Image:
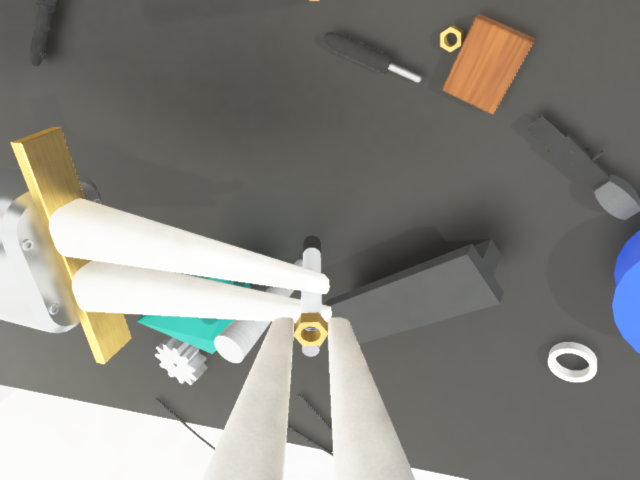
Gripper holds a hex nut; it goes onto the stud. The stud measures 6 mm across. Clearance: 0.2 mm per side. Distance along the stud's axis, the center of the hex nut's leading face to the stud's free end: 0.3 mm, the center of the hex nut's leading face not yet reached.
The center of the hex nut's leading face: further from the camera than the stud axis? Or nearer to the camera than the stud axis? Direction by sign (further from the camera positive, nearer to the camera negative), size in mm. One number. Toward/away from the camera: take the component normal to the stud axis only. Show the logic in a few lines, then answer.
Leading end at (311, 323), stud at (310, 350)
Gap along the axis ≈ 0.3 mm
Pushed straight on, it lands at (311, 323)
Its miss has a component of 27.0 px nearer to the camera
Scale that way ≈ 2.36 px/mm
Offset = 27.0 / 2.36 = 11.4 mm
Answer: -11.4
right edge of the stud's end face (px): (319, 350)
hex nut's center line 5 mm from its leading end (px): (310, 334)
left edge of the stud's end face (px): (302, 350)
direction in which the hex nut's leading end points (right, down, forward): [0.01, -0.50, 0.86]
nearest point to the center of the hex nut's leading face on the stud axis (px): (310, 350)
